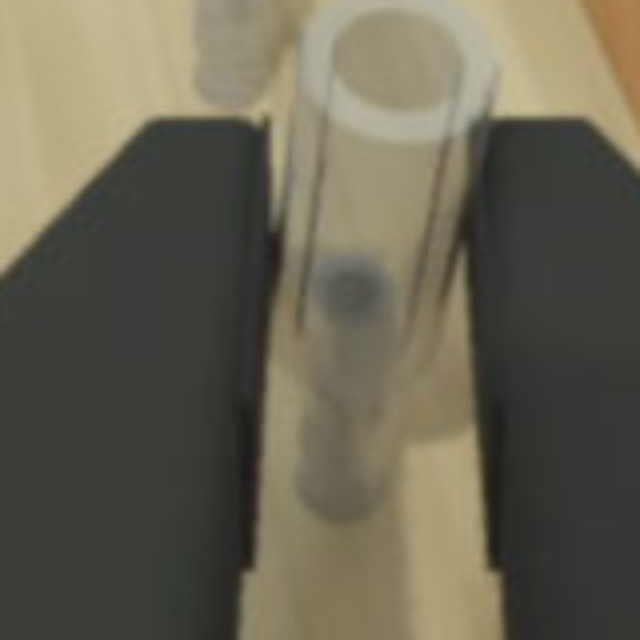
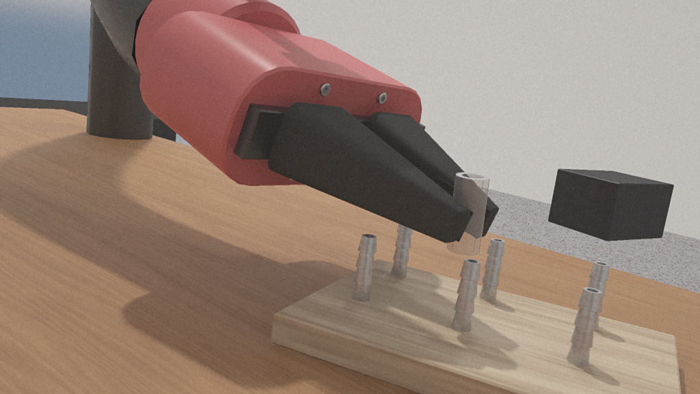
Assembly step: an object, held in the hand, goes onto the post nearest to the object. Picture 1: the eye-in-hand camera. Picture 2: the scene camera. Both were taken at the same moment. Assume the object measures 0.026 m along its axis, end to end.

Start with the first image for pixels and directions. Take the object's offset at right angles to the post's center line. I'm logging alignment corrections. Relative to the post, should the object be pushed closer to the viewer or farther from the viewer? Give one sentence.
It should be pushed farther from the viewer.
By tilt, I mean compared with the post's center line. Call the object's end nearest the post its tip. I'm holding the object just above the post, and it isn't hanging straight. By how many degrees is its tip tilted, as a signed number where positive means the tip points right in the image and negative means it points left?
-4°
